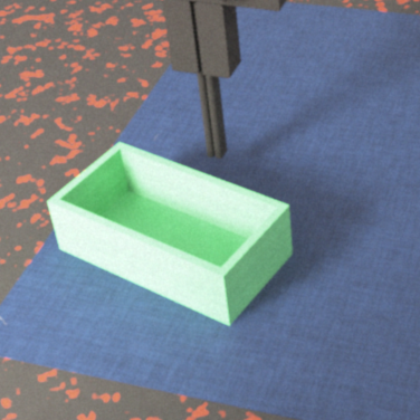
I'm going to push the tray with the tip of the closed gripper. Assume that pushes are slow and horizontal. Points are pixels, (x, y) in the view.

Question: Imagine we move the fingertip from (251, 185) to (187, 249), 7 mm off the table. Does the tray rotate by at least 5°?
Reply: Yes.
